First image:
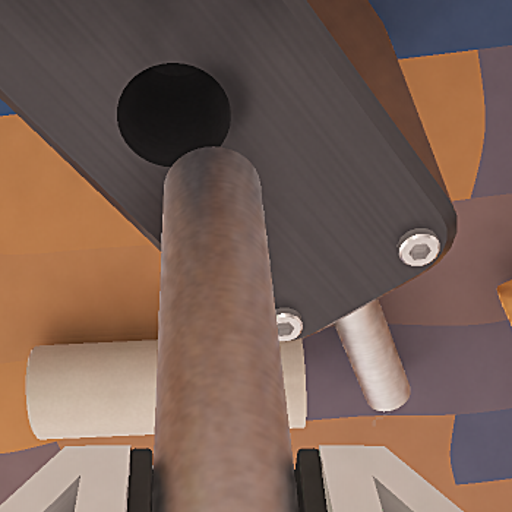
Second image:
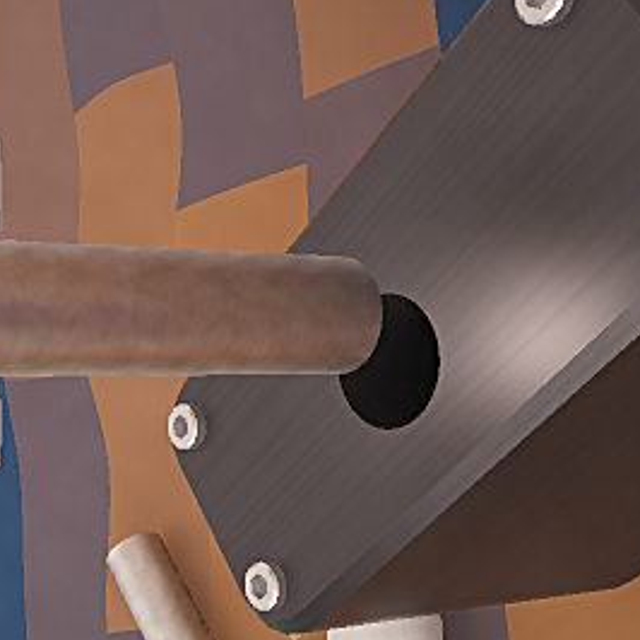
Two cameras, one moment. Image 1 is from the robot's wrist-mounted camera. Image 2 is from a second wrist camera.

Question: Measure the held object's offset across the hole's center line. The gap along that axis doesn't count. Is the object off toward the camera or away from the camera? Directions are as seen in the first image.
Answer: away from the camera
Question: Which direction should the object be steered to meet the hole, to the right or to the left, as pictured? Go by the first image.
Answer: It should be steered to the left.
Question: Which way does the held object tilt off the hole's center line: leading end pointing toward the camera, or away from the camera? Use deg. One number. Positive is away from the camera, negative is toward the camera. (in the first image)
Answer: 2
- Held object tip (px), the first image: (212, 190)
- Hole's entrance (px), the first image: (173, 117)
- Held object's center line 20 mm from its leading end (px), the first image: (217, 322)
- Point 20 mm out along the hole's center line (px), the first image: (170, 233)
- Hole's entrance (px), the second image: (386, 361)
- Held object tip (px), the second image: (339, 315)
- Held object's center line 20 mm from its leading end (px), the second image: (137, 311)
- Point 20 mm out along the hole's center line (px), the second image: (207, 362)
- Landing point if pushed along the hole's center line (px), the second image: (414, 316)
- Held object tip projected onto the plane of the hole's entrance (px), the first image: (210, 144)
